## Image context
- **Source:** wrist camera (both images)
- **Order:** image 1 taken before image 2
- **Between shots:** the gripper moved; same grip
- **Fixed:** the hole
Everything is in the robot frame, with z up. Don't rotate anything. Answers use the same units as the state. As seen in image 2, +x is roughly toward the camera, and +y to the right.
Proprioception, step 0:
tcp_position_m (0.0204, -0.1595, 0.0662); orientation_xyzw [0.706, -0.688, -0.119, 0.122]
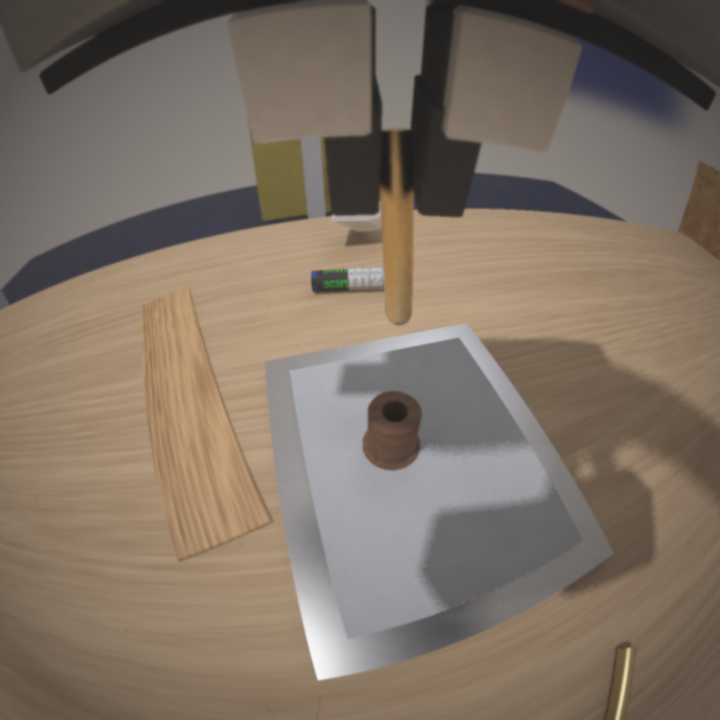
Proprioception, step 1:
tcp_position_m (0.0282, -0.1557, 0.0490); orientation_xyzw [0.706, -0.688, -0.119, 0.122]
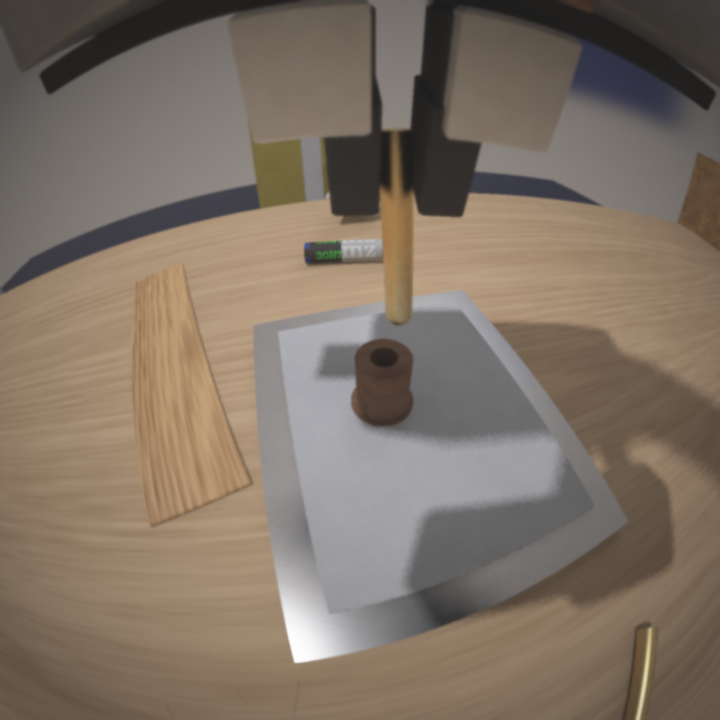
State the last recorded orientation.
[0.706, -0.688, -0.119, 0.122]

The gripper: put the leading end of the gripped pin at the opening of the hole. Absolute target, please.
(0.0321, -0.1598, 0.0386)
